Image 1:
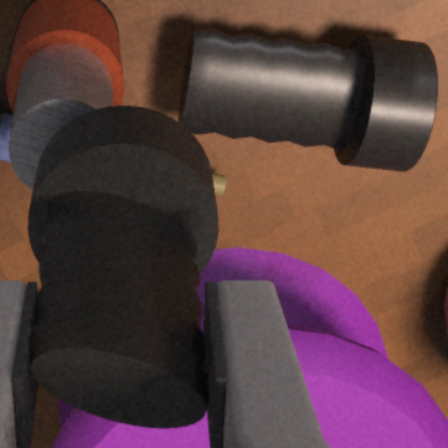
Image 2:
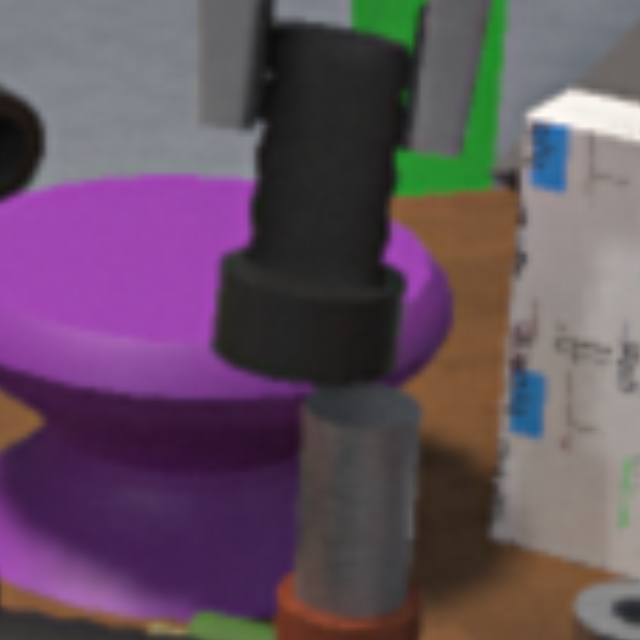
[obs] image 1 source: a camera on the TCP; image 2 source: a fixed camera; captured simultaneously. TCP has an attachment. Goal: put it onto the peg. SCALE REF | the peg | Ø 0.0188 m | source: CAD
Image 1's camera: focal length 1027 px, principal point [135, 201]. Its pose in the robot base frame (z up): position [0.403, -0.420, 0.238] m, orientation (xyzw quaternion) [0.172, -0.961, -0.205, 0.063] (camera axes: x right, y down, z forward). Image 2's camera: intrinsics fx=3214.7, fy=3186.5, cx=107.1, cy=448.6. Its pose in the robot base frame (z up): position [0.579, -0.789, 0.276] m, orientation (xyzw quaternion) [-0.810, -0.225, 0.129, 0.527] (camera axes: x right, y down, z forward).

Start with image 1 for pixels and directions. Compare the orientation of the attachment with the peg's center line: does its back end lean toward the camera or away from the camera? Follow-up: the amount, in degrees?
away, 4.7°

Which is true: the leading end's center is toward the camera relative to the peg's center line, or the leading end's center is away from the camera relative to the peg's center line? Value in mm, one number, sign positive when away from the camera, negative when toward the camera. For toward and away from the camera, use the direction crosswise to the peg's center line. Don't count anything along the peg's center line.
4.6

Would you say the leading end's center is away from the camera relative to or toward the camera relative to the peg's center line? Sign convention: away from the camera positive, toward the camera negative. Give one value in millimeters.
4.6

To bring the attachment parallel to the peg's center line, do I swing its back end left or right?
right

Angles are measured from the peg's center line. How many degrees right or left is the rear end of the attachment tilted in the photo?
3.0° left.

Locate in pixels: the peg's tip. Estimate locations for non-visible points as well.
[63, 150]

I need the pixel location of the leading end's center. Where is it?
[124, 185]

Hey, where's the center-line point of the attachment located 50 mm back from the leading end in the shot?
[120, 372]

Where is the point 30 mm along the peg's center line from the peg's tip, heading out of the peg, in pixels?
[60, 225]

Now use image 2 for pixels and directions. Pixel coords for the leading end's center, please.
[303, 356]

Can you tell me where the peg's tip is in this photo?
[362, 405]

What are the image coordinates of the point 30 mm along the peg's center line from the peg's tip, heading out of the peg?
[374, 231]

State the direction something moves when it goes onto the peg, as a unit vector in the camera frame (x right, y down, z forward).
[-0.03, 0.91, 0.41]

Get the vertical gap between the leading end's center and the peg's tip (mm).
5.9 mm

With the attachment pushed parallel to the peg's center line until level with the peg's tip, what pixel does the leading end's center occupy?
[301, 389]

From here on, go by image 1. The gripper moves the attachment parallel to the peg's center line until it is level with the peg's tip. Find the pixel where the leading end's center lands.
[122, 172]

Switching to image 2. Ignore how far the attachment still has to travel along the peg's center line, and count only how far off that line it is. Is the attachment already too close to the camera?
No

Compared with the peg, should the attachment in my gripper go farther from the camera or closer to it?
It should go closer to the camera.
